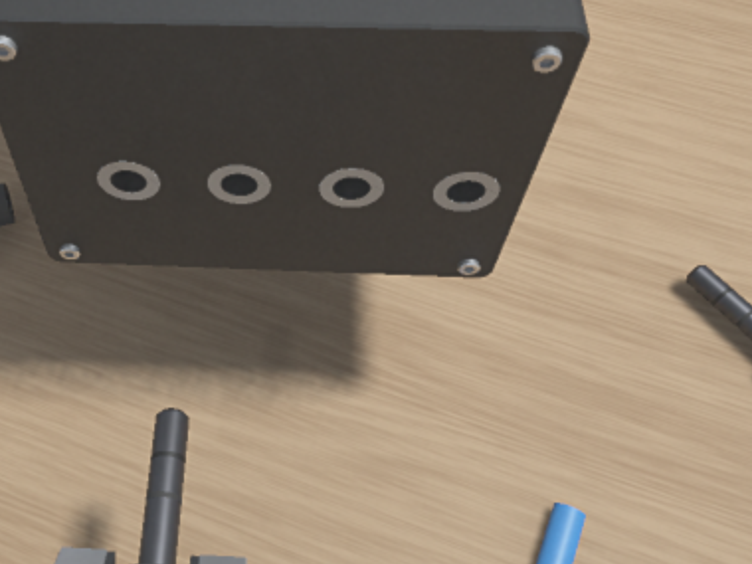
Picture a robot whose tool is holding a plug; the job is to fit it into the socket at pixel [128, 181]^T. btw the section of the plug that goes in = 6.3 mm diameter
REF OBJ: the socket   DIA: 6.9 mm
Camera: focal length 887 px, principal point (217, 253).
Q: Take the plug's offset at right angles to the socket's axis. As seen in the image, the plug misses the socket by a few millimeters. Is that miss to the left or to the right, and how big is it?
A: To the right, 14 mm
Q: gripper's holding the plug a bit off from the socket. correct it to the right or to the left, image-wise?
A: to the left
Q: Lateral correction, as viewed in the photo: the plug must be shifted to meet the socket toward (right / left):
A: Left
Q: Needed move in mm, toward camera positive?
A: 24 mm
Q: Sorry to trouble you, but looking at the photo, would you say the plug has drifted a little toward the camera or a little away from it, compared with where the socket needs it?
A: away
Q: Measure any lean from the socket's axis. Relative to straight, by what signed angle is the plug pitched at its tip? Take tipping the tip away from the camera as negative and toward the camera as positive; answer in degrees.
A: -5°
